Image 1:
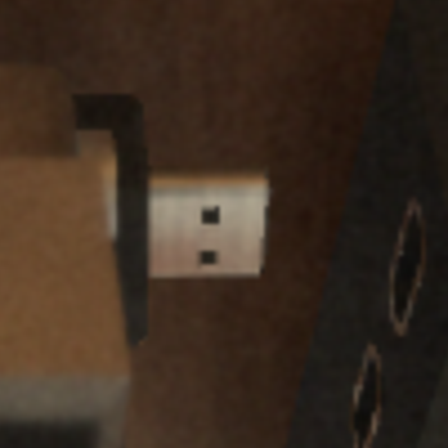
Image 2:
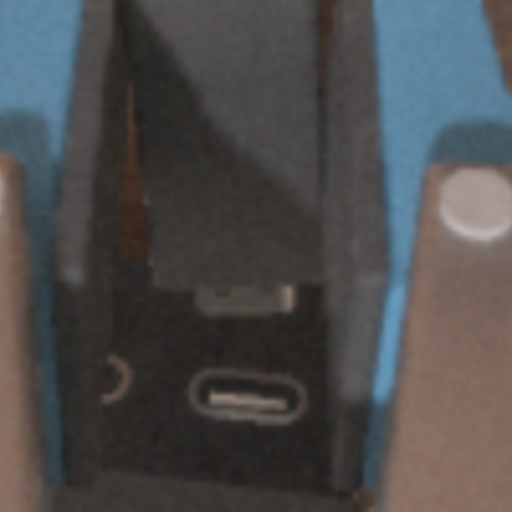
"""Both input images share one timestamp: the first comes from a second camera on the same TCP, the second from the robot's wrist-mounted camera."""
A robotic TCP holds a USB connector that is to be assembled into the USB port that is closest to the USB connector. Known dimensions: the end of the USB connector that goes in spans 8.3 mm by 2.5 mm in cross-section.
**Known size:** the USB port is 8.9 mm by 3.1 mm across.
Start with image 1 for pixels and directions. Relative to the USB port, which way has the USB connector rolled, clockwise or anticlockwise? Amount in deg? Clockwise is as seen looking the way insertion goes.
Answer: 8° anticlockwise
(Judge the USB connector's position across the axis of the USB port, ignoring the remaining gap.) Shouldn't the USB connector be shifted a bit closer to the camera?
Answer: Yes
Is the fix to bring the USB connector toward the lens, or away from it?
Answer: Toward the lens, 2.6 mm.
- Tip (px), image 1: (265, 219)
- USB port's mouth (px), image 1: (407, 268)
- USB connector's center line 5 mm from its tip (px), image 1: (179, 220)
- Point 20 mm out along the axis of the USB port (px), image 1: (54, 270)
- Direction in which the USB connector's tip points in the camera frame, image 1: [1.00, -0.02, -0.06]
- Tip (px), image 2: (246, 303)
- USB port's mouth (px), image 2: (247, 395)
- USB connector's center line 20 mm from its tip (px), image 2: (233, 141)
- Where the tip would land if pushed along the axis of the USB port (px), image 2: (246, 355)
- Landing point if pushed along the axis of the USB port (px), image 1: (394, 218)
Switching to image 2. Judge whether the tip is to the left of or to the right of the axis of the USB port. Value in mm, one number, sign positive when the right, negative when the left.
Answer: 0.0
